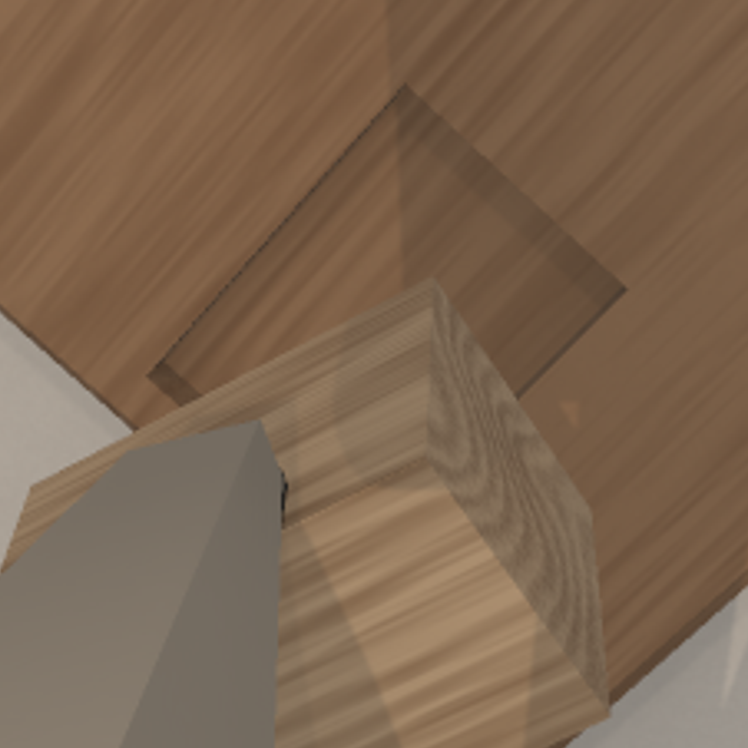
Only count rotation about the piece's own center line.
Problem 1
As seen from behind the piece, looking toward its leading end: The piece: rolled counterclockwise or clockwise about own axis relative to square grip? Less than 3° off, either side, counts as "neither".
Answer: counterclockwise

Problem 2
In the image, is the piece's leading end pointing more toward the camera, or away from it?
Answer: away

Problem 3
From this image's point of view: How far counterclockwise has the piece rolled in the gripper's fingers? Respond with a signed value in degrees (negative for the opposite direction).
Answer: 15

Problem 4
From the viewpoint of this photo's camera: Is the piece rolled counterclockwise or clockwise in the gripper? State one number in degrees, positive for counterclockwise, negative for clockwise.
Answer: 15

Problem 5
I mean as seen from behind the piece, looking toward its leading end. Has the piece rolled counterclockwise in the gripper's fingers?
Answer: yes
